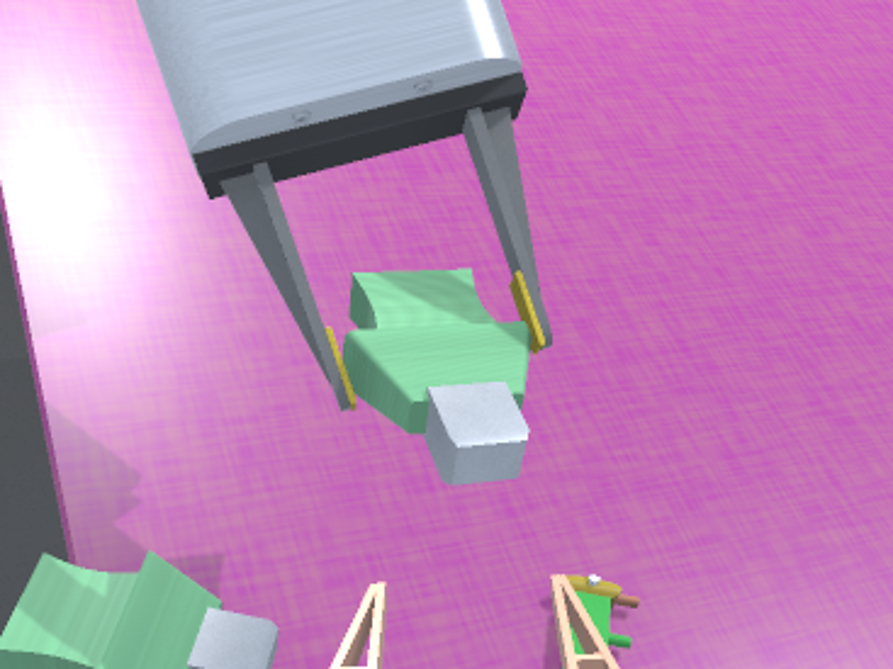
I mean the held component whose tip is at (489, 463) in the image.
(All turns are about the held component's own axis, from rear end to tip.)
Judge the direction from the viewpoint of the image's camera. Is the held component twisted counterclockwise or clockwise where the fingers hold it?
Clockwise
